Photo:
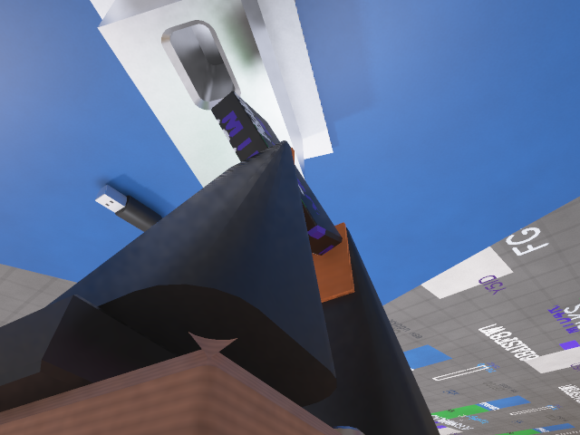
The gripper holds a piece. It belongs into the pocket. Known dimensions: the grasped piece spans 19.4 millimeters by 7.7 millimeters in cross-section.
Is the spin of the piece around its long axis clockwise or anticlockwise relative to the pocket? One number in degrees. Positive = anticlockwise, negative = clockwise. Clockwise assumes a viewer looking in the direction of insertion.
15
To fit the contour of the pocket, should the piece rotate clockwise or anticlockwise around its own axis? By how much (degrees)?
15° clockwise
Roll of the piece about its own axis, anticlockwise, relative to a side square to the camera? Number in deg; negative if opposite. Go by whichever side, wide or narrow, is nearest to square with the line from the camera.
12
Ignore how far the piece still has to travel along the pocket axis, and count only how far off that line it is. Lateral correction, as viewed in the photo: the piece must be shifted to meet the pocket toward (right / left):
Left
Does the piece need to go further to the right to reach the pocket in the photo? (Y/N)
N
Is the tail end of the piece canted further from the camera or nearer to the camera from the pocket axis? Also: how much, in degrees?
5° further
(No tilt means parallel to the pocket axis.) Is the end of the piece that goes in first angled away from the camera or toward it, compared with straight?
toward
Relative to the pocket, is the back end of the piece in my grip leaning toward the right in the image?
Yes
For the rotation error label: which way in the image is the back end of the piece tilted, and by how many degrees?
Right, 30°
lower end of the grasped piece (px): [240, 114]
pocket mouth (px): [203, 69]
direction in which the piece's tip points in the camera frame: [-0.48, -0.79, 0.38]
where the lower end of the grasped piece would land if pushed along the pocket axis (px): [244, 71]
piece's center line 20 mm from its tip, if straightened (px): [235, 164]
